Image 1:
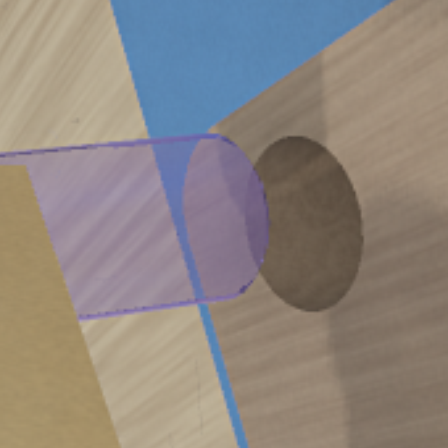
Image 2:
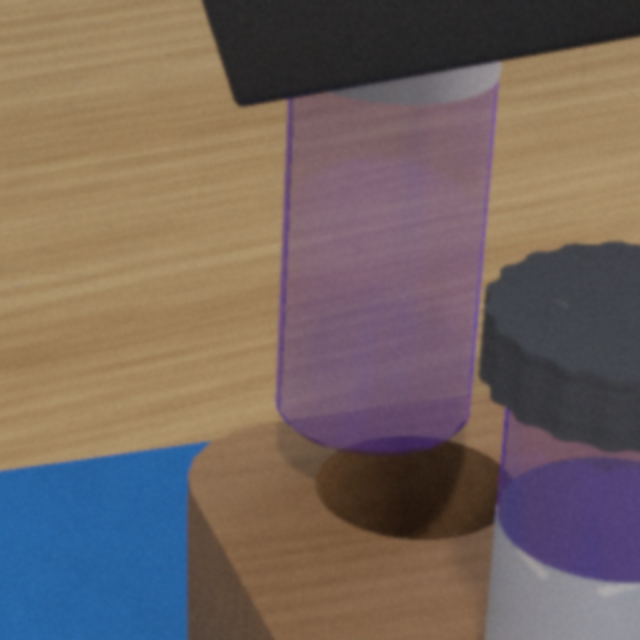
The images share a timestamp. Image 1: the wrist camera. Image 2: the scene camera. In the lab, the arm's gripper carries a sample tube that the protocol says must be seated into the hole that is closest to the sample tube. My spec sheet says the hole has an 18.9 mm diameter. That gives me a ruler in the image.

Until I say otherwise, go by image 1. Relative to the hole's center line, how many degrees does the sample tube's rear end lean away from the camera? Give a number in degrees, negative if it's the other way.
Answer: -1
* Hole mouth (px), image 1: [300, 224]

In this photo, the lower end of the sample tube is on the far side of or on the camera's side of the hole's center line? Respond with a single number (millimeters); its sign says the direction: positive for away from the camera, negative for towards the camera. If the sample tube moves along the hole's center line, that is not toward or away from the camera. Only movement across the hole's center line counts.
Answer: 4.1

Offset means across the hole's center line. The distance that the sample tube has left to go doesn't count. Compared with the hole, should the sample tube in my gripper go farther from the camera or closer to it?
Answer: It should go closer to the camera.
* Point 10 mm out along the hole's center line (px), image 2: [421, 392]
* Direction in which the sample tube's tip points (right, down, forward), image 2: [-0.05, 0.86, 0.52]
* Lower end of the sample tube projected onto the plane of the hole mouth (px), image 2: [368, 475]
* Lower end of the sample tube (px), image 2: [372, 413]

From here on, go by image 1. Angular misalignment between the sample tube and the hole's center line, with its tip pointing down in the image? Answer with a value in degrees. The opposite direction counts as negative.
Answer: 1
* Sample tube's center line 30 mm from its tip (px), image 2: [392, 107]
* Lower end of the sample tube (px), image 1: [220, 216]
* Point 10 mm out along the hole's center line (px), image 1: [219, 236]
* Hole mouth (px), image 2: [415, 486]

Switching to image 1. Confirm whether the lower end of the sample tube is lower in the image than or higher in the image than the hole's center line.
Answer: Higher

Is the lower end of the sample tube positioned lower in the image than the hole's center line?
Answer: No
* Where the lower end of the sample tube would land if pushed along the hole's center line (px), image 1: [272, 208]
